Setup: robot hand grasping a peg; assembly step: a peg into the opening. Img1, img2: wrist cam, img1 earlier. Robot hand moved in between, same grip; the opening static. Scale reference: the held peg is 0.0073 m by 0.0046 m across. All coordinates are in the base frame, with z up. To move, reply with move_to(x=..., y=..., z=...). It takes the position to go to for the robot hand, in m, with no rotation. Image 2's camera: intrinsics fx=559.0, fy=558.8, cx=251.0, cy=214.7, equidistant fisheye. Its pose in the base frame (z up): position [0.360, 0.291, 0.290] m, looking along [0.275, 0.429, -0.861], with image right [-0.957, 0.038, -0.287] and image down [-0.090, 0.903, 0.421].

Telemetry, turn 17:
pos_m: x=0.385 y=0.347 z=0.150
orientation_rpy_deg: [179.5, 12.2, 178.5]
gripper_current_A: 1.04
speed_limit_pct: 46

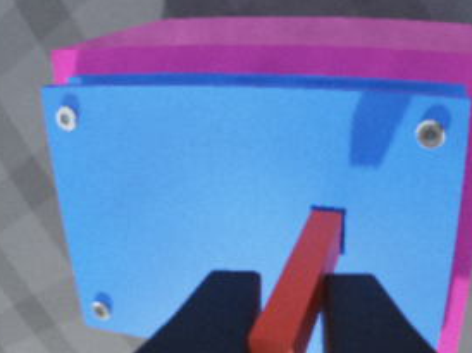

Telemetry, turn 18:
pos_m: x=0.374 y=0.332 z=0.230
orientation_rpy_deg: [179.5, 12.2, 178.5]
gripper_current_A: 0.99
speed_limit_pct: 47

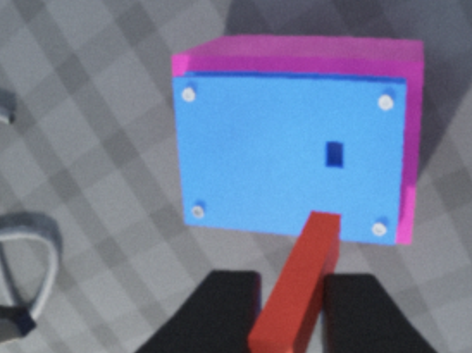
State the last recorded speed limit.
47%
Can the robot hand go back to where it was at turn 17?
move_to(x=0.385, y=0.347, z=0.150)
